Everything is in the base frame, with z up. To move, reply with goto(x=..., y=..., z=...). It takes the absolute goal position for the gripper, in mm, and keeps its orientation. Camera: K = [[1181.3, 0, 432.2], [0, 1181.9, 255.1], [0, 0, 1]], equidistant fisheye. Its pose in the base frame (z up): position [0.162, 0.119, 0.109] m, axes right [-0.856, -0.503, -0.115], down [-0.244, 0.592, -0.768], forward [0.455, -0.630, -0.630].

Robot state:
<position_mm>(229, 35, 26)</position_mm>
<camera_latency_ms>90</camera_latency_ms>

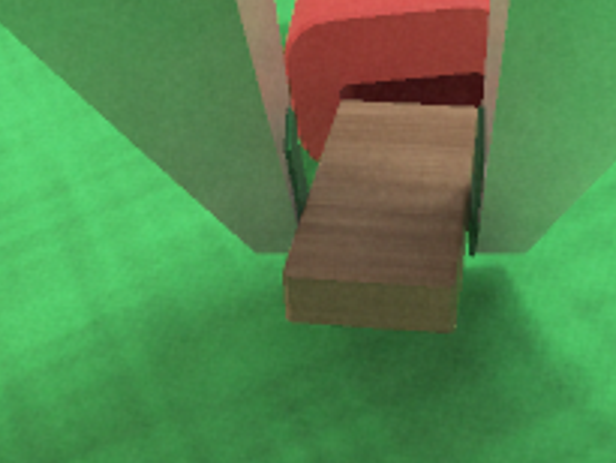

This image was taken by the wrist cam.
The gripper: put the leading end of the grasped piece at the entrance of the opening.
goto(x=231, y=31, z=26)

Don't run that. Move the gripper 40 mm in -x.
goto(x=189, y=35, z=26)
